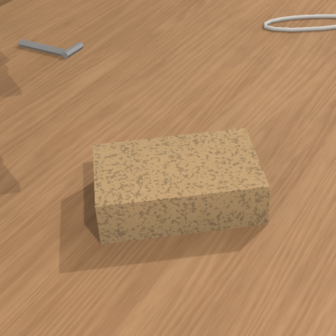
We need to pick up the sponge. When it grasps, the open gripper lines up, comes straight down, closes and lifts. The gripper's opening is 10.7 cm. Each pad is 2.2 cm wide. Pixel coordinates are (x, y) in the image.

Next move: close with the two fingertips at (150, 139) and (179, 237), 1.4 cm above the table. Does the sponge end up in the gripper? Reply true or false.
true
